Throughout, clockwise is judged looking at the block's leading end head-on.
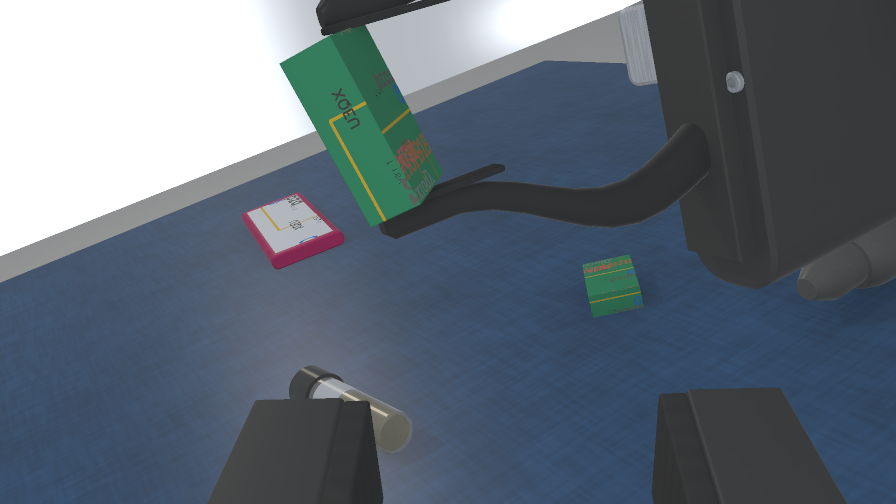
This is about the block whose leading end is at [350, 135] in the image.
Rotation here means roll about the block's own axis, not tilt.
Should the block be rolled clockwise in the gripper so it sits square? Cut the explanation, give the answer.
yes
